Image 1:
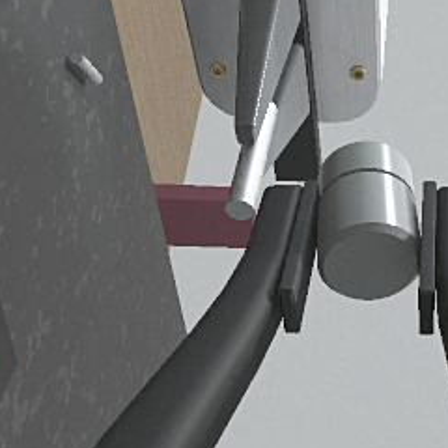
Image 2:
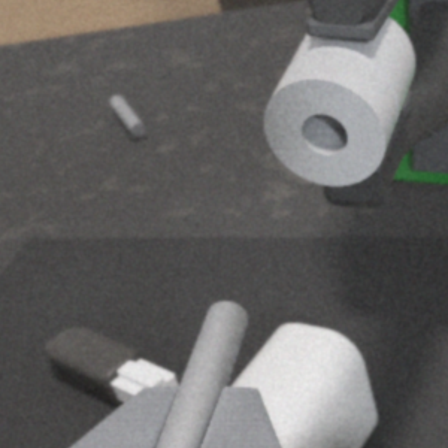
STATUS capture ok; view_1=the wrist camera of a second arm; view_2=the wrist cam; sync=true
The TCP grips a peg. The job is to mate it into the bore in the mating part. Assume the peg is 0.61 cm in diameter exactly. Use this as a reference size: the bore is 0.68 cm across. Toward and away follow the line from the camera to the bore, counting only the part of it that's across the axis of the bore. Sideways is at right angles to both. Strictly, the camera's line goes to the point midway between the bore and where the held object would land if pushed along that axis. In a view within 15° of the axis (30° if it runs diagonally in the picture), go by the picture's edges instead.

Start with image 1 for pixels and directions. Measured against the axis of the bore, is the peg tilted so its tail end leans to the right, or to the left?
Right
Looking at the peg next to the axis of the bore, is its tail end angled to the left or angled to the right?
Right
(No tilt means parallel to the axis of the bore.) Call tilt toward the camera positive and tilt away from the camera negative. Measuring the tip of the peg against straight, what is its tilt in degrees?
-8°
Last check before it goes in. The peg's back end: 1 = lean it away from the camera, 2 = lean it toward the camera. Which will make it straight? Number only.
1
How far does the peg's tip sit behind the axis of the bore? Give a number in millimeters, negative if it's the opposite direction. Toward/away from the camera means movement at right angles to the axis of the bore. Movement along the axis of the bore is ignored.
18.6
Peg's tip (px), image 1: [239, 210]
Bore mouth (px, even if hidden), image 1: [365, 179]
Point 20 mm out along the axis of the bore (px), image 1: [361, 122]
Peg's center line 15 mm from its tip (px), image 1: [251, 161]
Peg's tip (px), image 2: [228, 317]
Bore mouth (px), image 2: [324, 134]
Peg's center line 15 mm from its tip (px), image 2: [205, 380]
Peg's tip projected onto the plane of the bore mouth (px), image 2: [251, 268]
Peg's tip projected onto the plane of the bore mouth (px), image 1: [234, 248]
